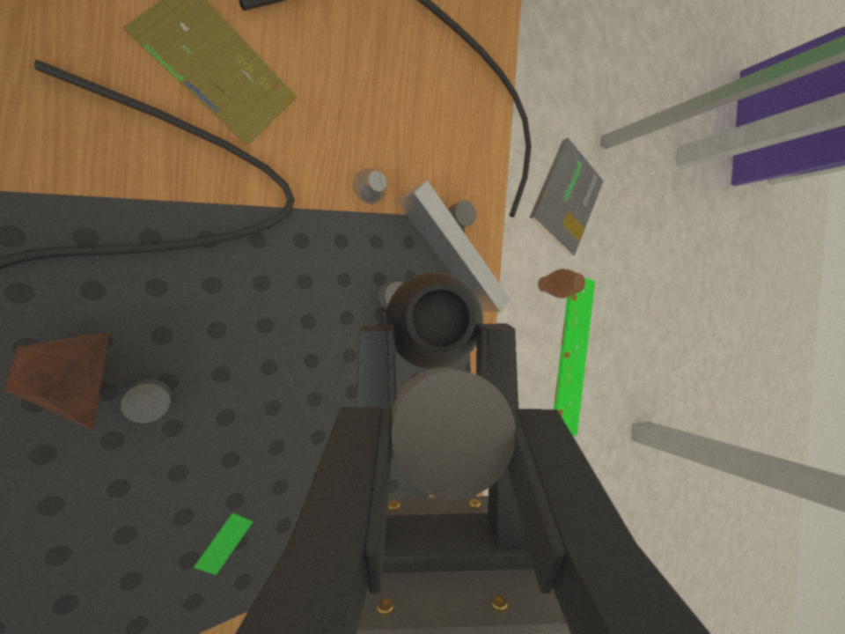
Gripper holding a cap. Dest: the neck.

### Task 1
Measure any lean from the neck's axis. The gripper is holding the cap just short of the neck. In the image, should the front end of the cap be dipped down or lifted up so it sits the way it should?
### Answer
up
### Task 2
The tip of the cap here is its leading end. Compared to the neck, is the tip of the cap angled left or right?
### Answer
Left.
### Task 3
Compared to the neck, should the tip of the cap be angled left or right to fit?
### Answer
Right.
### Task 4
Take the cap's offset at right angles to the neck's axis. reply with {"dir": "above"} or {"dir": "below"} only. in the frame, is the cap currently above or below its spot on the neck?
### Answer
{"dir": "below"}
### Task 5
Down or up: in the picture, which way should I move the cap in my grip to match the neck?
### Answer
up
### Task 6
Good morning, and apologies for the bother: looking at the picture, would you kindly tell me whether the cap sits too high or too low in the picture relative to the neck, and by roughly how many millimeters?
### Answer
Too low, by 23.7 mm
